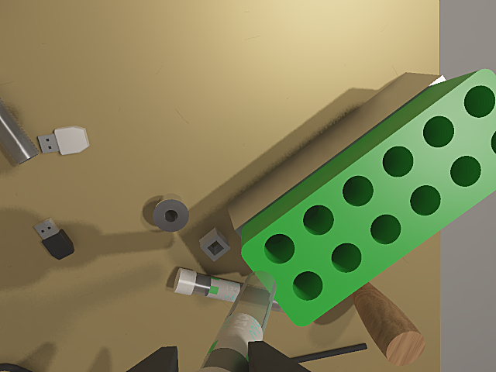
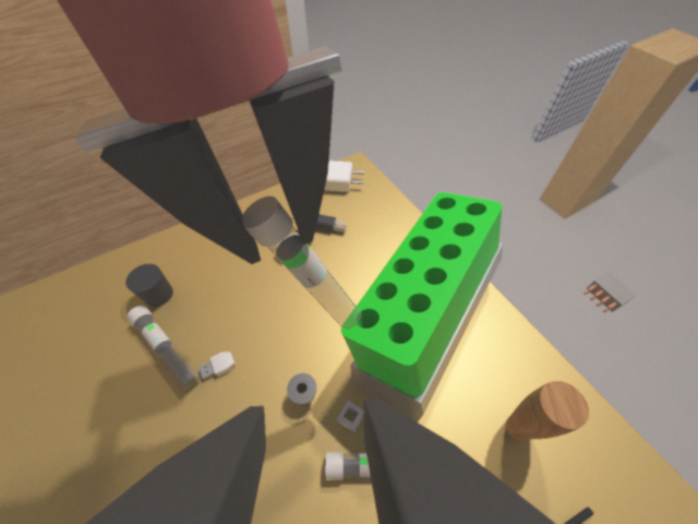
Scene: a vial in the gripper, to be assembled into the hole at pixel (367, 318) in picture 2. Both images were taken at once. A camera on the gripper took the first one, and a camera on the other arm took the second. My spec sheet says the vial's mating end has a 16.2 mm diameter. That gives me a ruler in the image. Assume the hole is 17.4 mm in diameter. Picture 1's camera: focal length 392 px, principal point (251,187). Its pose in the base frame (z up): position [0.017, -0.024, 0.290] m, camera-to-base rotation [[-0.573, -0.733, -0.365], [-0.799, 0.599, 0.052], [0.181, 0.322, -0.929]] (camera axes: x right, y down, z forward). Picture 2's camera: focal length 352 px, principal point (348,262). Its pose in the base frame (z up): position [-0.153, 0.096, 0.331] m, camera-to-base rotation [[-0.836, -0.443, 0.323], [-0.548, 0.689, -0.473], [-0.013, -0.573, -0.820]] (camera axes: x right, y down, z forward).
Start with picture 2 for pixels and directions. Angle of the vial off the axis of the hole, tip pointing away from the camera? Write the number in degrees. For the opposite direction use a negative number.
1.1

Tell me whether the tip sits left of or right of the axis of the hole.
Left

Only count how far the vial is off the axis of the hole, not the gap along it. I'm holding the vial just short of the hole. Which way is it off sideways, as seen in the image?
Left.

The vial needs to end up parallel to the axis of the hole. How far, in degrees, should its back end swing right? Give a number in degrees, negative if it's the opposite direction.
10.7

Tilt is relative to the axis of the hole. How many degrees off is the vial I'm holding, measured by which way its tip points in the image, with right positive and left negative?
10.7°

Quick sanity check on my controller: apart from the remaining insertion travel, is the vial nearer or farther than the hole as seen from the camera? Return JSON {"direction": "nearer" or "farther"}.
{"direction": "nearer"}

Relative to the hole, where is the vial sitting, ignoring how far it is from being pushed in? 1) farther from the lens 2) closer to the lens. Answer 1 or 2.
2
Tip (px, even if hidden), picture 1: (260,285)
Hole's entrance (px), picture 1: (279,248)
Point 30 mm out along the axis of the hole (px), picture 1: (284,265)
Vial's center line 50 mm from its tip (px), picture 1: (241,333)
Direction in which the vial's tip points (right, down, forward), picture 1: [0.17, -0.12, 0.98]
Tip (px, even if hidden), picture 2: (350,318)
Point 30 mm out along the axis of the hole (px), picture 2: (358,293)
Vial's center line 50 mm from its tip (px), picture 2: (314,275)
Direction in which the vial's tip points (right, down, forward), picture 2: [0.40, 0.58, 0.71]
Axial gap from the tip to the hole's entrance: 25 mm
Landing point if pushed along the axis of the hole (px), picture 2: (358,337)
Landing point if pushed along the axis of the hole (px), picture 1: (259,269)

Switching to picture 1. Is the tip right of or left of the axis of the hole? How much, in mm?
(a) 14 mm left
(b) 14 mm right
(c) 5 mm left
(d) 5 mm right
a
